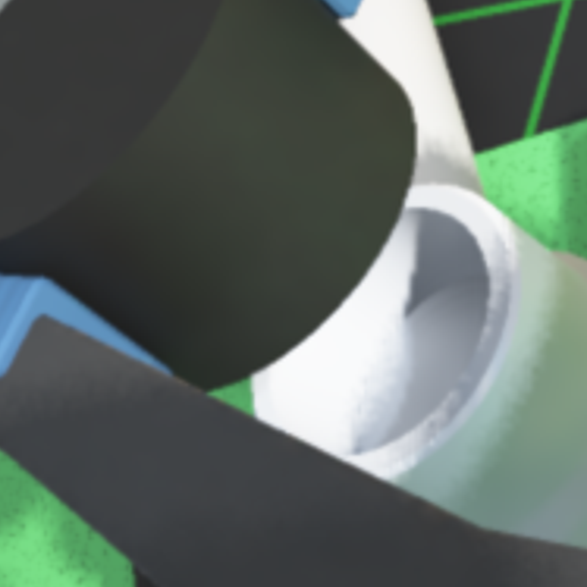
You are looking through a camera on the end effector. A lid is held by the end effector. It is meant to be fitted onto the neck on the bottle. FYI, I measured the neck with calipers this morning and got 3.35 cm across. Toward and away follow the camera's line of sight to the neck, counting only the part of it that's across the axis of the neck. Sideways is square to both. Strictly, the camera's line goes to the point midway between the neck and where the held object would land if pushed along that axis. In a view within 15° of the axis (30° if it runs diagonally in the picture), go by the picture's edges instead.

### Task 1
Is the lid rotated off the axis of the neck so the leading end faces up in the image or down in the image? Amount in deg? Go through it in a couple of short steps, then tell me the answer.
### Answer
Leading end at (251, 221)
20 mm back along its center line: (108, 99)
If it were straight, that would be at (99, 116)
The difference has a component of 19.3 px up in the image
At about 11.3 px/mm, that's 19.3 / 11.3 = 1.7 mm
Its back end leans asin(1.7 / 20) = 5° that way, so its leading end points down in the image
Answer: Down, 5°
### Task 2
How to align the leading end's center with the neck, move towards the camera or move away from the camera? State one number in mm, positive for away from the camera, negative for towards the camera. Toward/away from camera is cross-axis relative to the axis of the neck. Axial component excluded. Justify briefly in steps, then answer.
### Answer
Leading end at (251, 221), neck at (373, 328)
Gap along the axis ≈ 19.1 mm
Pushed straight on, it lands at (378, 308)
Its miss has a component of 7.4 px away from the camera
Scale that way ≈ 6.74 px/mm
Offset = 7.4 / 6.74 = 1.1 mm
Answer: -1.1
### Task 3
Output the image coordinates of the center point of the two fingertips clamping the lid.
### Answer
(80, 145)
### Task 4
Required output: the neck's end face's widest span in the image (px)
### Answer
321 px
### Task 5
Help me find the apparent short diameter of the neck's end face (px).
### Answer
218 px
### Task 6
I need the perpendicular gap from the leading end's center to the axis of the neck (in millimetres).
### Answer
2.2 mm
